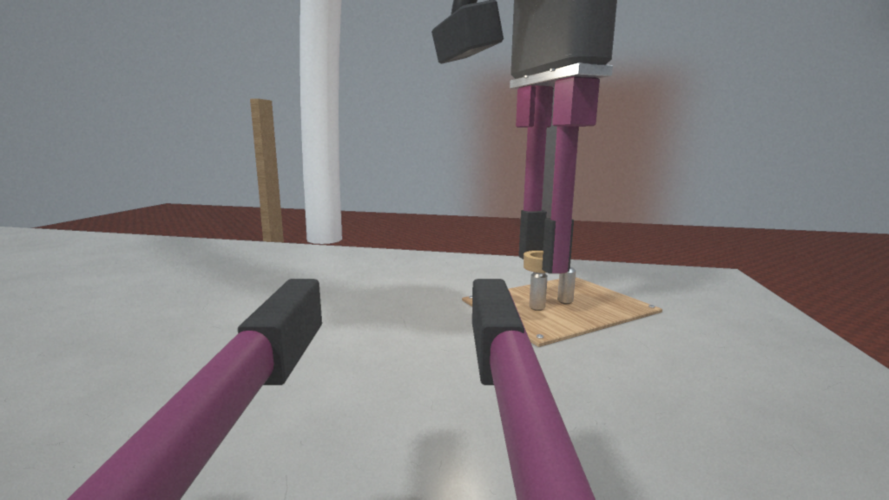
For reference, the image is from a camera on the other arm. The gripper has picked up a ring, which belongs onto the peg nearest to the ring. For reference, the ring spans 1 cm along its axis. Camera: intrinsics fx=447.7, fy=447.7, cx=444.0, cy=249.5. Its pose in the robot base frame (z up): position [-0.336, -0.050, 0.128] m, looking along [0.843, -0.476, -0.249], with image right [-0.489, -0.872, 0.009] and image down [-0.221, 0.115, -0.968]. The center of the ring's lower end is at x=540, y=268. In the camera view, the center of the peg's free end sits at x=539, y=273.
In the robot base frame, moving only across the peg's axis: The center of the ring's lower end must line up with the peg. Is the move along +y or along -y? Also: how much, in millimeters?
+y, 1.3 mm

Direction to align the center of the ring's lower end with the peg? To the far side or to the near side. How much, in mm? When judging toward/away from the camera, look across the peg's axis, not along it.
Hard to tell from this view: probably between 3.0 mm to the near side and 8.0 mm to the far side. A closer look or another angle would help.

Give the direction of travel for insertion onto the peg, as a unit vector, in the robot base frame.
[0.00, 0.00, -1.00]

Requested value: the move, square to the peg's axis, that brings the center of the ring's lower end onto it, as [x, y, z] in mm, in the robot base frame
[-0.6, 1.3, 0.0]
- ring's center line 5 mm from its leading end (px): x=540, y=261
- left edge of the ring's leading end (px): x=523, y=266
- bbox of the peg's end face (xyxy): [533, 271, 545, 274]
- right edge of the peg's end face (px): x=545, y=273
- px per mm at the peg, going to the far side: 0.4
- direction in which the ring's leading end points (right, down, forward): [-0.01, 0.97, 0.25]
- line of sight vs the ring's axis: 74 deg
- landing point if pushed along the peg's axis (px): x=540, y=272
